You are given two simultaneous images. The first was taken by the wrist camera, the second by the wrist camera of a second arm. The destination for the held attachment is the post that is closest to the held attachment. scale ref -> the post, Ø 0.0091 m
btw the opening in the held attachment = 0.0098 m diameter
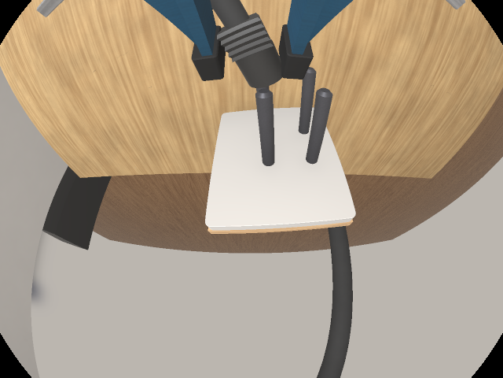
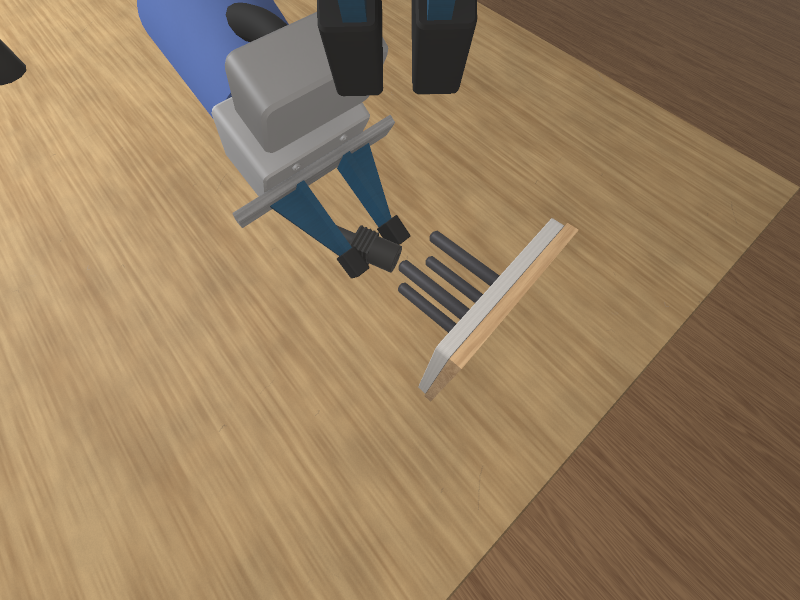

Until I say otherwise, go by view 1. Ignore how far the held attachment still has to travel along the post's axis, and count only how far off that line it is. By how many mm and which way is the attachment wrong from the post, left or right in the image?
2 mm right

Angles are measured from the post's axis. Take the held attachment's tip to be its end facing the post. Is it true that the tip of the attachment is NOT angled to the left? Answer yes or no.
yes

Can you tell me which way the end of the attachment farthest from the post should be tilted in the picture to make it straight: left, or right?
Right

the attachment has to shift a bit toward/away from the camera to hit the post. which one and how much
toward, 4 mm

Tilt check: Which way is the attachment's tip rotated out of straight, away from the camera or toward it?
The tip is rotated 5° away from the camera.
